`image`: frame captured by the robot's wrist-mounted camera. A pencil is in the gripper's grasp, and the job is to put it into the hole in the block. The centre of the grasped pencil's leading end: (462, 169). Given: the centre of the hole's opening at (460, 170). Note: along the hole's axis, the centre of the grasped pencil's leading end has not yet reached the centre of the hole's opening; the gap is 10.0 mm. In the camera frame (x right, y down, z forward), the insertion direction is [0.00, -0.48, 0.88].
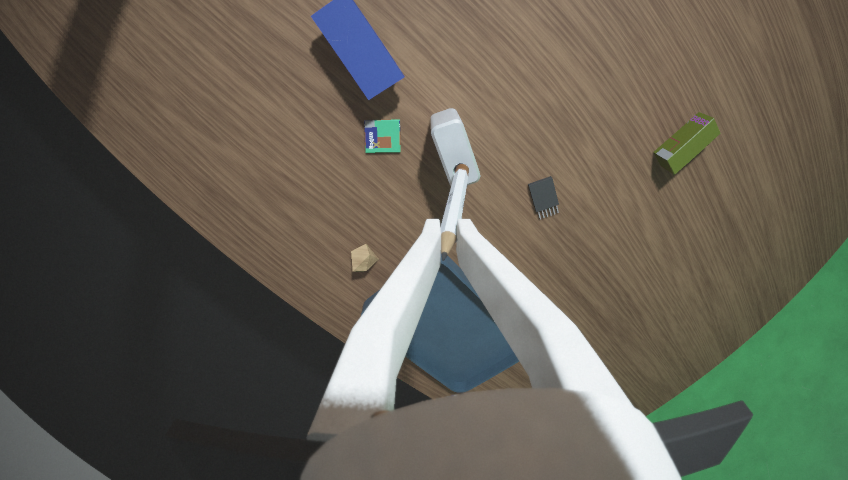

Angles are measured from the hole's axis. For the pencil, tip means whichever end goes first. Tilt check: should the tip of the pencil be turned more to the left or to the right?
left

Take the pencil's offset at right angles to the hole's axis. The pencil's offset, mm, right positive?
1.3 mm

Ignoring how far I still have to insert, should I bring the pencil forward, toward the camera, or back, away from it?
I should bring it back.

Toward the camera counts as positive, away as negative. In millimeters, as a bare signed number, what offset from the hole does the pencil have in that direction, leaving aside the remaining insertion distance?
3.8
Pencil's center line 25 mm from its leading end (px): (459, 182)
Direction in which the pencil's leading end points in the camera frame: [0.16, -0.49, 0.86]
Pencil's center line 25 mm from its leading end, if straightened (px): (466, 182)
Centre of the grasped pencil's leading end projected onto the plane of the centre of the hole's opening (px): (461, 165)
